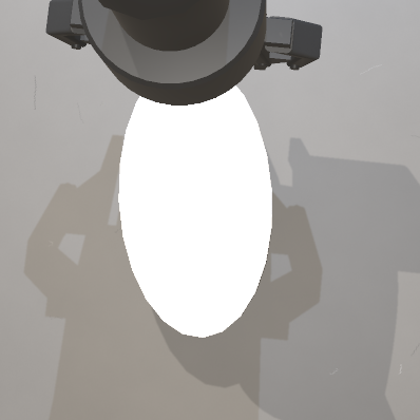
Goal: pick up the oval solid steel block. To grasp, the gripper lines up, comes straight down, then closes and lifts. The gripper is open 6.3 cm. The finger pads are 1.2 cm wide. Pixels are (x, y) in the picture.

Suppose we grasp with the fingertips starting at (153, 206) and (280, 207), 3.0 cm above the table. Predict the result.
The fingers miss it, and close on air.
